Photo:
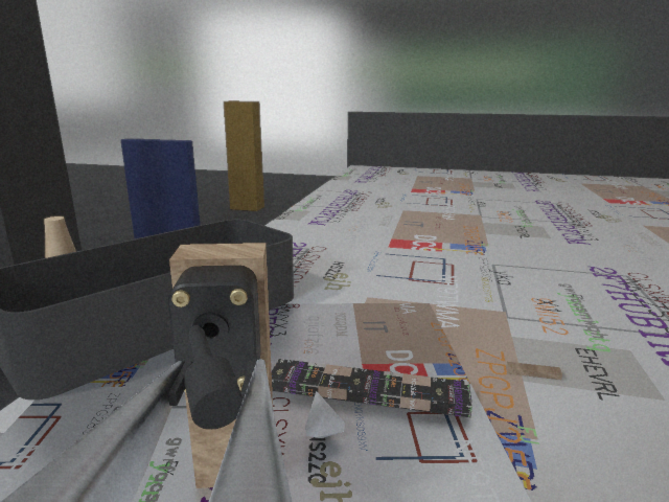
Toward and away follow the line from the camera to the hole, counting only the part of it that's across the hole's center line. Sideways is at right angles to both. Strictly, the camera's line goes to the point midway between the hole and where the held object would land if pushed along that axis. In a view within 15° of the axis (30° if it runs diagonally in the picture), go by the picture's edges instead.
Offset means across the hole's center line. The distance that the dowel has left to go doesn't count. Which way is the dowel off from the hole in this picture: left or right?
left
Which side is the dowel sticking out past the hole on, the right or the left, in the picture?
left
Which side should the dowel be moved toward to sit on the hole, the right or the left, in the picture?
right
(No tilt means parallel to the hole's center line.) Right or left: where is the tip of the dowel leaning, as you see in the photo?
left
